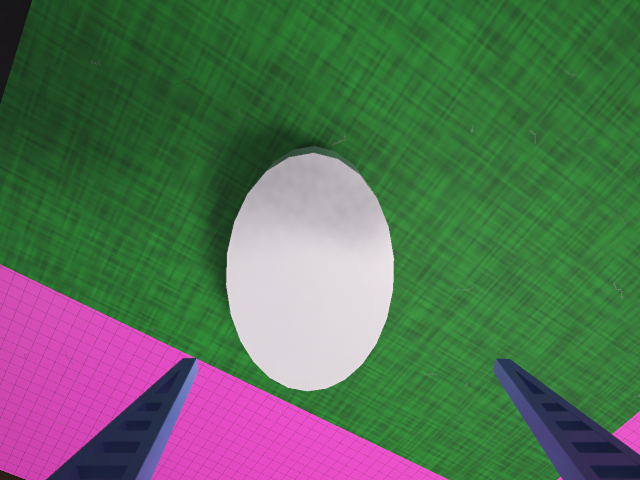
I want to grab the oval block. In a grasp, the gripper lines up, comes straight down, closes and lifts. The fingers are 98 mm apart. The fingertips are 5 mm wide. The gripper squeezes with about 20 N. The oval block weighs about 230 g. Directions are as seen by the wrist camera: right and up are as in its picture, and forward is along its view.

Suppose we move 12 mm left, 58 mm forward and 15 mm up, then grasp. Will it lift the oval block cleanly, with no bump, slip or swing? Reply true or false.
false
